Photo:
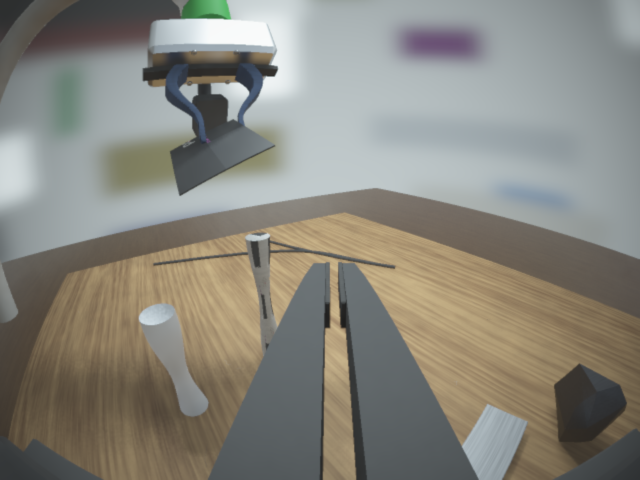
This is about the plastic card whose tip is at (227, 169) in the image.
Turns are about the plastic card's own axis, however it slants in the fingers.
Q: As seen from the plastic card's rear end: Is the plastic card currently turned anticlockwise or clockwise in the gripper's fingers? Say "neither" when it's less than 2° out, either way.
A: clockwise
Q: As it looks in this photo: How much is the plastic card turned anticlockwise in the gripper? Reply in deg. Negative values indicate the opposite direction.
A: 22
